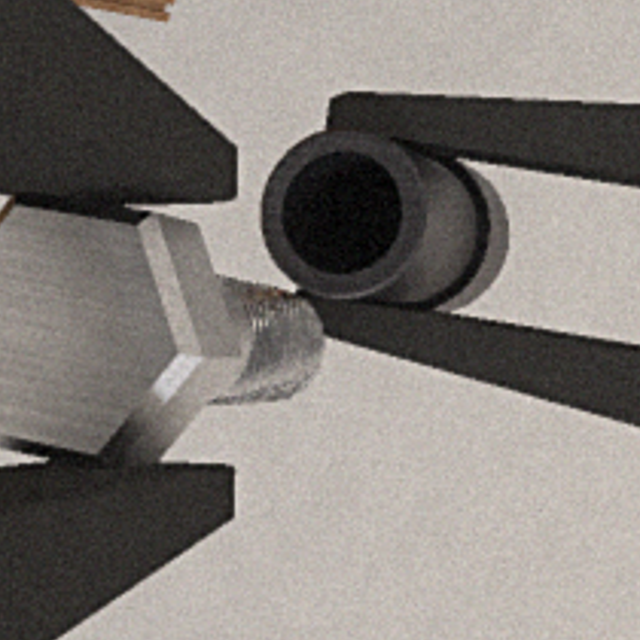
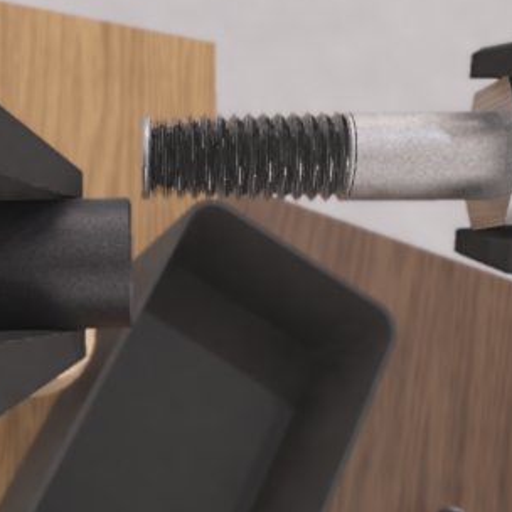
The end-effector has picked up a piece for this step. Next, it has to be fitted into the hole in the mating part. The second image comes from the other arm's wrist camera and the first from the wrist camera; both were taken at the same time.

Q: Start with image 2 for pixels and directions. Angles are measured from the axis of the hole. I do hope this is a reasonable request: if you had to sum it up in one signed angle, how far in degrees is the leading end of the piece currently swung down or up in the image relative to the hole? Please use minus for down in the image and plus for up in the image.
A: +2°
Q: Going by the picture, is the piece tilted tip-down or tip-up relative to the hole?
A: tip-up
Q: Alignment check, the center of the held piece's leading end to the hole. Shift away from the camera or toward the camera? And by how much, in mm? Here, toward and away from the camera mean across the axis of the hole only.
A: Toward, 5.6 mm
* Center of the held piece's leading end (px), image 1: [270, 344]
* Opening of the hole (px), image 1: [341, 212]
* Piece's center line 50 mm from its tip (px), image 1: [86, 331]
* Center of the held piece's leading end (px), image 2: [141, 157]
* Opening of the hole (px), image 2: [131, 262]
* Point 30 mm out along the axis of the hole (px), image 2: [367, 257]
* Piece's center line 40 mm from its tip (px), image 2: [448, 156]
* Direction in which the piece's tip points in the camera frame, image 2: [-0.99, -0.01, 0.10]
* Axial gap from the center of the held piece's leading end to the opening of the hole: 1.6 mm
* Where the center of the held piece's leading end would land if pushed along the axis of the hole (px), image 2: [129, 158]
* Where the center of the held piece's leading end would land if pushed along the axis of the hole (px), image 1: [274, 344]
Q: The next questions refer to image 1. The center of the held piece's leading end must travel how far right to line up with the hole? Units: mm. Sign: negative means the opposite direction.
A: 6.9
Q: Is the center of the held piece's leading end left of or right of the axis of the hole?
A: Left
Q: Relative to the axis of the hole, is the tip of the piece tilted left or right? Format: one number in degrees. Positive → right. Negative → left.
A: 0
